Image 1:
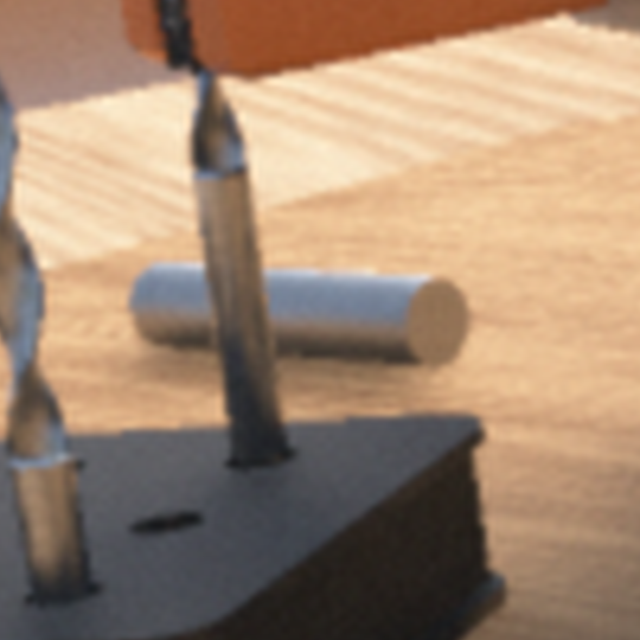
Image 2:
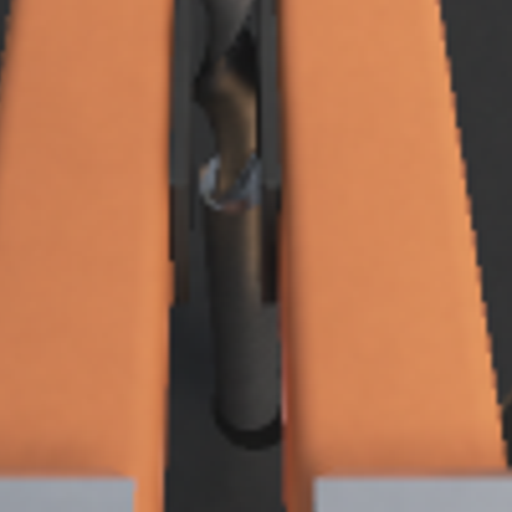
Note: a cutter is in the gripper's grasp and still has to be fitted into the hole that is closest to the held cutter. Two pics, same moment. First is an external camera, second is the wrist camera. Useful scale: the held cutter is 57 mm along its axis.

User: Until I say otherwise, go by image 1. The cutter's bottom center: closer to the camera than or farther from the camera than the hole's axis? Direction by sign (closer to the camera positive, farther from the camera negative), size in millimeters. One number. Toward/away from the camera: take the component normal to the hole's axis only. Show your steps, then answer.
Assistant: Image 1: bottom at [260, 457], hole at [261, 458]
Image 2: bottom at [249, 400], hole at [254, 405]
Let g be the gap along the axis, d the offset away from image 1's camera, and s the offset to the right in image 1
s ≈ -0.1 mm
In image 1 it looks 0.1 mm out along the axis: 0.98 g + 0.22 d = 0.1
In image 2 it looks -0.4 mm across the axis (right is positive): 0.95 d - 0.3 s = -0.4
Solving: g = 0.2 mm, d = -0.5 mm
Answer: +0.5
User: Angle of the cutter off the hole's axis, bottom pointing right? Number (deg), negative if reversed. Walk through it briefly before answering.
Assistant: Bottom at [260, 457]
30 mm back along its center line: [212, 116]
If it were straight, that would be at [207, 114]
The difference has a component of 4.7 px right
At about 11.86 px/mm, that's 4.7 / 11.86 = 0.4 mm
Its rear end leans asin(0.4 / 30) = 1° that way, so its bottom points left
Answer: -1
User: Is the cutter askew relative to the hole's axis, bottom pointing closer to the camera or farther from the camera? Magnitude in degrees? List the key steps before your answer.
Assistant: If it were straight, the cutter would be seen about 77° from end-on
It's seen about 75° from end-on
Its rear end leans 77 - 75 = 2° closer to the camera, so its bottom points farther from the camera
Answer: farther, 2 deg
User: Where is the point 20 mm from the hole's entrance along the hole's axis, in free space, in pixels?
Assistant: [226, 231]
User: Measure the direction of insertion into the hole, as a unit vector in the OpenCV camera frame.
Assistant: [0.15, 0.95, 0.27]
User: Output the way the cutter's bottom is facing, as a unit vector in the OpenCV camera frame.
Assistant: [0.13, 0.94, 0.31]
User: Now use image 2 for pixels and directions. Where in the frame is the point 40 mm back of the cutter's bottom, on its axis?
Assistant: [224, 29]
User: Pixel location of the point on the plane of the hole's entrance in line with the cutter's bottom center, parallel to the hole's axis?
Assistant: [249, 402]
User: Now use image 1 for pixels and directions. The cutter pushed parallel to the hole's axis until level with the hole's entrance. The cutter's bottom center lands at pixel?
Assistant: [261, 460]
